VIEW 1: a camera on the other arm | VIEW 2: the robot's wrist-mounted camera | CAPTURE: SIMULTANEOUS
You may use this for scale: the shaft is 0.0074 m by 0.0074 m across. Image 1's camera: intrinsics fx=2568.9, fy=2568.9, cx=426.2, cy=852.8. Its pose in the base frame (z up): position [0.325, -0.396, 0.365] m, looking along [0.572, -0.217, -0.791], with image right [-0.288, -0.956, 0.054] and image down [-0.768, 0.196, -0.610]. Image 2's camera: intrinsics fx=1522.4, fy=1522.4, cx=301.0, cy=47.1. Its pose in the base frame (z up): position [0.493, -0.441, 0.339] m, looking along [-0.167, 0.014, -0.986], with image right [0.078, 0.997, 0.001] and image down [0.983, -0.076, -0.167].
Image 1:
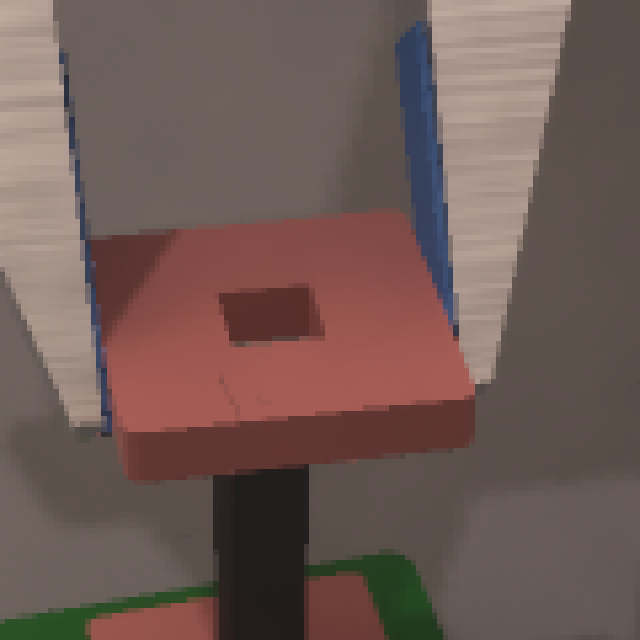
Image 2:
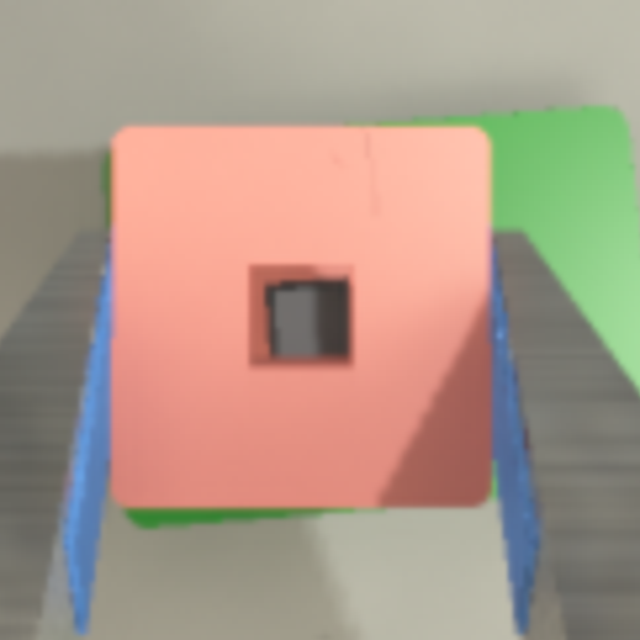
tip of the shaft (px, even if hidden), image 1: x=261, y=375
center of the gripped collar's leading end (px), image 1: x=272, y=366
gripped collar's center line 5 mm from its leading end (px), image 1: x=271, y=319
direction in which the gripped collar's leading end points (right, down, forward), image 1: [-0.03, 0.70, 0.71]
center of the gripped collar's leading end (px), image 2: x=301, y=307
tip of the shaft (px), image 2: x=310, y=323
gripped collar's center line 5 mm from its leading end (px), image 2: x=301, y=315
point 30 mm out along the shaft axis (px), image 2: x=313, y=328
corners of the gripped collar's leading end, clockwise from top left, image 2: x=121, y=126, x=481, y=126, x=483, y=490, x=119, y=490
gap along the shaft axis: 2 mm
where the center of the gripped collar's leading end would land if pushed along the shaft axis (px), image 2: x=301, y=307
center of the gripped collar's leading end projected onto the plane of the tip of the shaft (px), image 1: x=272, y=384
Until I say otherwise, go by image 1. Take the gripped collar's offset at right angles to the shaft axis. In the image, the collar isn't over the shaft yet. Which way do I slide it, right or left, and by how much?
Left, 1 mm
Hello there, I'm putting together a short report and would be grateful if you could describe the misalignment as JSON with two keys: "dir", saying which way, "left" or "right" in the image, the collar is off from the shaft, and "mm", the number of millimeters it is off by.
{"dir": "right", "mm": 1}
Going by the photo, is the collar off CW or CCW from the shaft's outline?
It's off 4° CW.
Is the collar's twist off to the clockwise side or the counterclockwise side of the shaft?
clockwise
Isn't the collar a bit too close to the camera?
Yes
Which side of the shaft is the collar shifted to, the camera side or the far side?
The camera side, 1 mm.
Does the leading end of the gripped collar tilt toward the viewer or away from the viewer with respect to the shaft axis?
toward
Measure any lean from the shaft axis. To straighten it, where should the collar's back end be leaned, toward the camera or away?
It should be leaned toward the camera.
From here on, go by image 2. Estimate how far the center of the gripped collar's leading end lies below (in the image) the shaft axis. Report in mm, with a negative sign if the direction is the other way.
-1
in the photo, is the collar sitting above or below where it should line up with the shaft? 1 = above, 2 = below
1
